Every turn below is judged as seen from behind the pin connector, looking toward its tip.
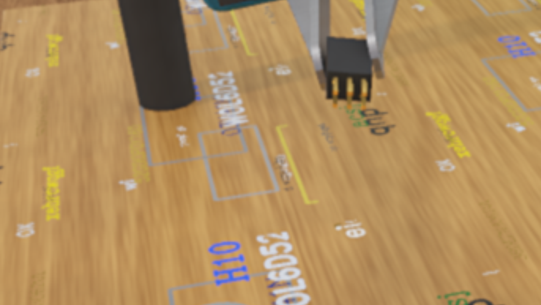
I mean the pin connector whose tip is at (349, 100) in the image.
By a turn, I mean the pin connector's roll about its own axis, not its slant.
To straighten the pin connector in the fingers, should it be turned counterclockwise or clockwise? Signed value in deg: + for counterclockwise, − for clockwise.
-17

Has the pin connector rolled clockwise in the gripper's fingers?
No
